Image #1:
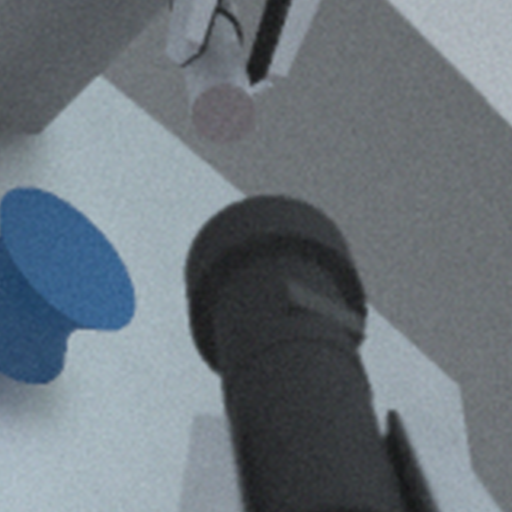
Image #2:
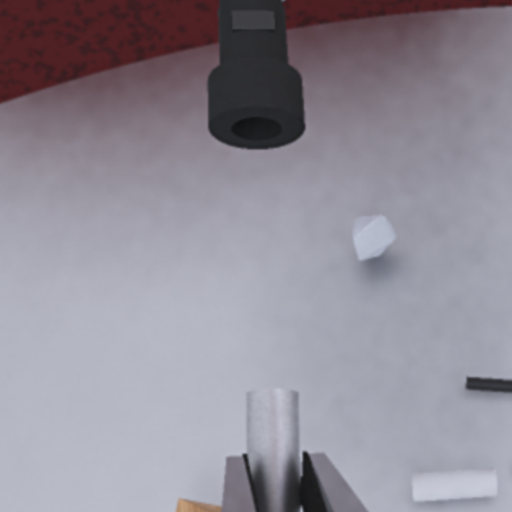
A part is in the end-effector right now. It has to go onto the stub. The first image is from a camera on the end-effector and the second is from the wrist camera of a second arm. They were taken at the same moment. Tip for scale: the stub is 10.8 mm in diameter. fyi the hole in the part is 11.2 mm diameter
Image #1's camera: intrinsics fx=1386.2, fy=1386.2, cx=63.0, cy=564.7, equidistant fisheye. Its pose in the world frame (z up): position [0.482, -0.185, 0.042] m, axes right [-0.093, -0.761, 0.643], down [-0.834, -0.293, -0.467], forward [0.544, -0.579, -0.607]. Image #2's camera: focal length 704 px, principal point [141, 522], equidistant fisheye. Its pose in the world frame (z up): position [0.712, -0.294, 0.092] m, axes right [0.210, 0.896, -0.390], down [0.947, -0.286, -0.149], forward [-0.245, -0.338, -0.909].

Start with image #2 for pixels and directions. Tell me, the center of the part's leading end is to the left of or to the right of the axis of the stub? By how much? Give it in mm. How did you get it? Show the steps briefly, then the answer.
Leading end at [256, 129], stub at [272, 393]
Gap along the axis ≈ 60.0 mm
Pushed straight on, it lands at [268, 392]
Its miss has a component of 3.5 px to the left
Scale that way ≈ 5.0 px/mm
Offset = 3.5 / 5.0 = 0.7 mm
Answer: left, 0.7 mm

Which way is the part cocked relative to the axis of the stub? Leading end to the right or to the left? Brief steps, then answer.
Leading end at [256, 129]
30 mm back along its center line: [252, 24]
If it were straight, that would be at [248, 28]
The difference has a component of 3.8 px to the right
At about 4.26 px/mm, that's 3.8 / 4.26 = 0.9 mm
Its rear end leans asin(0.9 / 30) = 2° that way, so its leading end points to the left
Answer: left

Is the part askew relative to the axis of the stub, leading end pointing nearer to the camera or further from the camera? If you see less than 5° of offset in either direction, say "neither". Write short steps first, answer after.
Leading end at [256, 129]
30 mm back along its center line: [252, 24]
If it were straight, that would be at [248, 28]
The difference has a component of 3.8 px nearer to the camera
At about 2.54 px/mm, that's 3.8 / 2.54 = 1.5 mm
Its rear end leans asin(1.5 / 30) = 3° that way, so its leading end points further from the camera
Answer: neither

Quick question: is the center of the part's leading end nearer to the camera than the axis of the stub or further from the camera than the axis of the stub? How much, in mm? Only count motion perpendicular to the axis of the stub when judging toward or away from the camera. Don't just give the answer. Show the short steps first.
Image #2: leading end at [256, 129], stub at [272, 393]
Image #1: leading end at [268, 272], stub at [224, 114]
Let g be the gap along the axis, d the offset away from image #2's camera, and s the offset to the right in image #2
s ≈ -0.7 mm
In image #2 it looks 59.4 mm out along the axis: 0.98 g - 0.18 d = 59.4
In image #1 it looks 20.7 mm out along the axis: 0.36 g + 0.7 d - 0.62 s = 20.7
Solving: g = 60.2 mm, d = -2.0 mm
Answer: nearer, 2.0 mm
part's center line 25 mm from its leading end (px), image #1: [289, 363]
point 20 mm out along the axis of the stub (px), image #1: [233, 160]
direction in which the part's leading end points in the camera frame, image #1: [0.04, -0.59, 0.81]
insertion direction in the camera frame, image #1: [0.03, -0.63, 0.77]
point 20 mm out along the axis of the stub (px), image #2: [269, 298]
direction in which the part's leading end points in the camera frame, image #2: [-0.02, 1.00, 0.06]
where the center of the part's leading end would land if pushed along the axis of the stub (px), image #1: [233, 107]

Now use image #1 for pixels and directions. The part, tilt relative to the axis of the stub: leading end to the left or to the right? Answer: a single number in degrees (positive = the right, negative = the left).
-1

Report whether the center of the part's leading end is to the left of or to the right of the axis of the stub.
right

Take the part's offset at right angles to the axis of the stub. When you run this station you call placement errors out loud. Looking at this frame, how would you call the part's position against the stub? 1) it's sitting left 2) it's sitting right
2
